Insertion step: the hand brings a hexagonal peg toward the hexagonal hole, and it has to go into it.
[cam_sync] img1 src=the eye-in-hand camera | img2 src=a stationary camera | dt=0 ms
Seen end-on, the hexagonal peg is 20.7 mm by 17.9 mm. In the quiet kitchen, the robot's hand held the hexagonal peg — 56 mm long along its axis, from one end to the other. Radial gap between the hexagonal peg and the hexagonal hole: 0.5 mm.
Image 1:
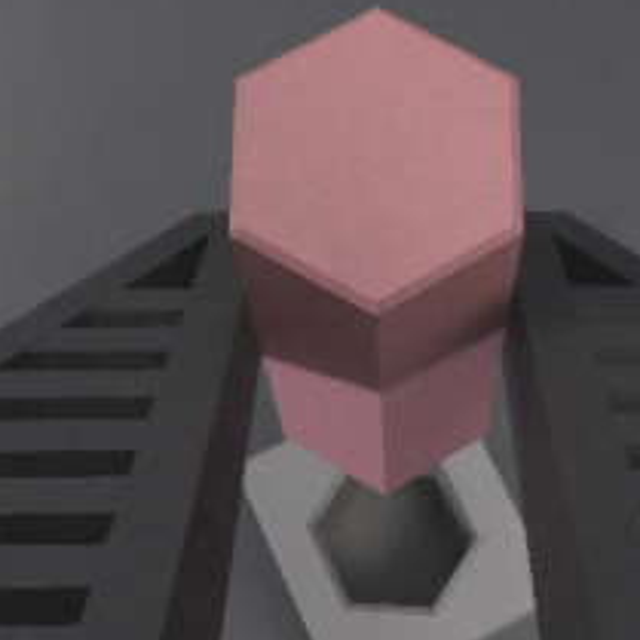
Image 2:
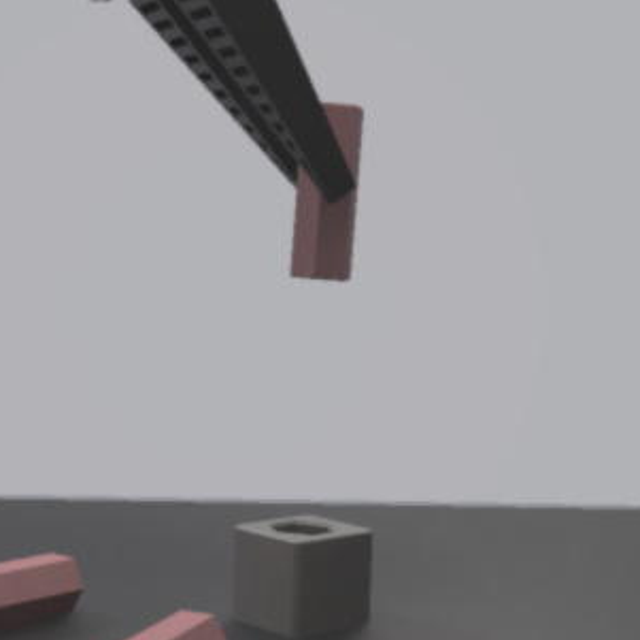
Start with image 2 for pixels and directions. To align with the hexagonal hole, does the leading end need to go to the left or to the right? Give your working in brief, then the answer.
Leading end at (320, 278), hexagonal hole at (303, 527)
Gap along the axis ≈ 80.9 mm
Pushed straight in, it lands at (311, 526)
Its miss has a component of 7.9 px to the right
Scale that way ≈ 3.07 px/mm
Offset = 7.9 / 3.07 = 2.6 mm
Answer: left

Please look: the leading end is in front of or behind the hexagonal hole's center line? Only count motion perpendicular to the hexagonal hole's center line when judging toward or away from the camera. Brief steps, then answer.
Leading end at (320, 278), hexagonal hole at (303, 527)
Gap along the axis ≈ 80.9 mm
Pushed straight in, it lands at (311, 526)
Its miss has a component of 1.6 px away from the viewer
Scale that way ≈ 0.62 px/mm
Offset = 1.6 / 0.62 = 2.6 mm
Answer: behind

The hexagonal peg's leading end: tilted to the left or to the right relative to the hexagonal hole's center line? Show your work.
Leading end at (320, 278)
50 mm back along its center line: (332, 123)
If it were straight, that would be at (325, 123)
The difference has a component of 6.6 px to the right
At about 3.11 px/mm, that's 6.6 / 3.11 = 2.1 mm
Its upper end leans asin(2.1 / 50) = 2° that way, so its leading end points to the left
Answer: left

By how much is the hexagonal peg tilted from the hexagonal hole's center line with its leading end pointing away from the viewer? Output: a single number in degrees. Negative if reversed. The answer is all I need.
-2

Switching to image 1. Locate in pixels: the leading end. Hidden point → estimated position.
(385, 380)

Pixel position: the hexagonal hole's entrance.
(396, 529)

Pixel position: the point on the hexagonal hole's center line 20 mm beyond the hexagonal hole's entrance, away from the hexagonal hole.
(397, 509)

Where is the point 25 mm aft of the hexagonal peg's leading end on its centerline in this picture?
(382, 299)

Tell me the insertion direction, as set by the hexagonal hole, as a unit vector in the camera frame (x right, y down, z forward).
[-0.05, 0.40, 0.91]

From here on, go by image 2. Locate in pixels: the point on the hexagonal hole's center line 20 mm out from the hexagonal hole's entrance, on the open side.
(305, 466)

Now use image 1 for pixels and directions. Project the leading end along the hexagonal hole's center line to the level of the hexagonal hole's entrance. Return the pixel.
(384, 504)

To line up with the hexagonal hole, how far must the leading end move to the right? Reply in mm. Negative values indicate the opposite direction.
1.7

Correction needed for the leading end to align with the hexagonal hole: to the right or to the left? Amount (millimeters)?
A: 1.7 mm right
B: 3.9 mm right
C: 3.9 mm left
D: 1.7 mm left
A
